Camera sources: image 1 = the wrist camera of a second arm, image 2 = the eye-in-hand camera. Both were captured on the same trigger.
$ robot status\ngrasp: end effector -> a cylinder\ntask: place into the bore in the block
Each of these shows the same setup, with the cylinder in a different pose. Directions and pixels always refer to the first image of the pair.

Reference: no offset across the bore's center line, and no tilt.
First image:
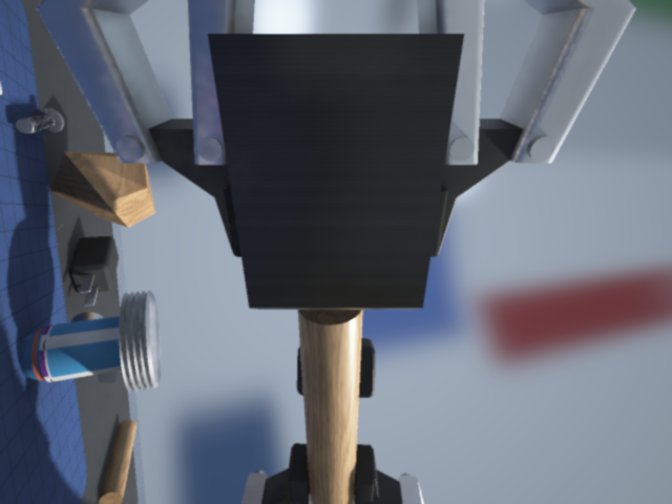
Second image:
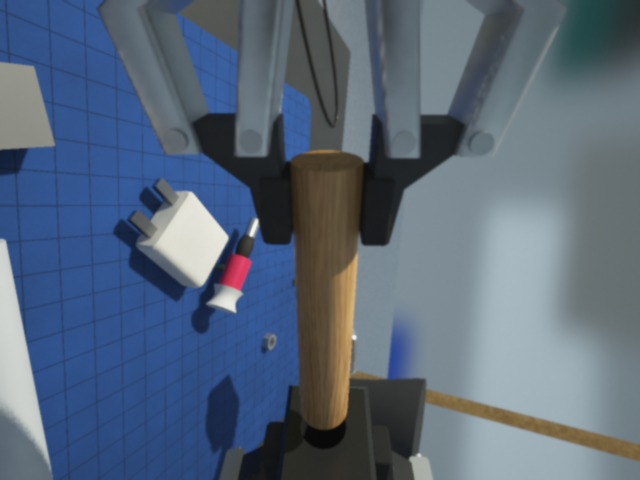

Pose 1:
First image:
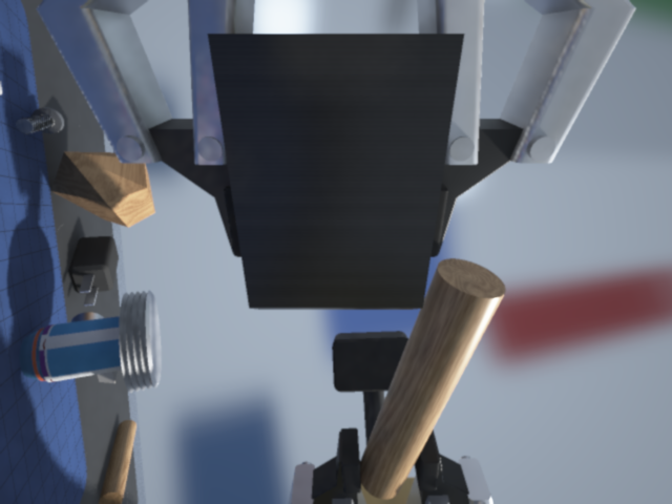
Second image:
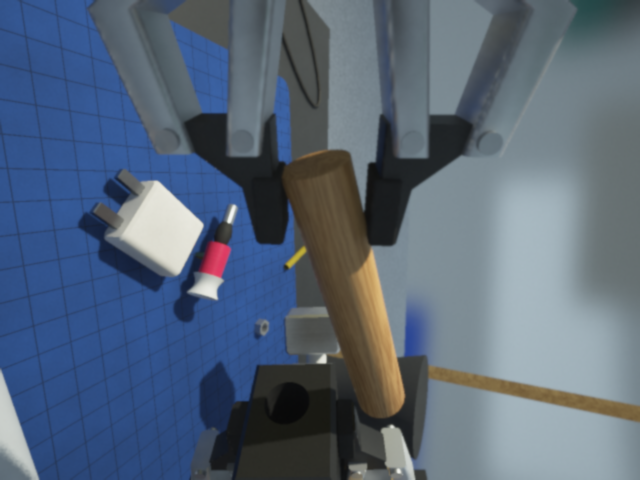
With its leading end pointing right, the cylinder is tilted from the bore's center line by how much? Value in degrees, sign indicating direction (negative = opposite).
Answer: 10.7
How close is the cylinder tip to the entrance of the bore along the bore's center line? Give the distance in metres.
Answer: 0.0035 m
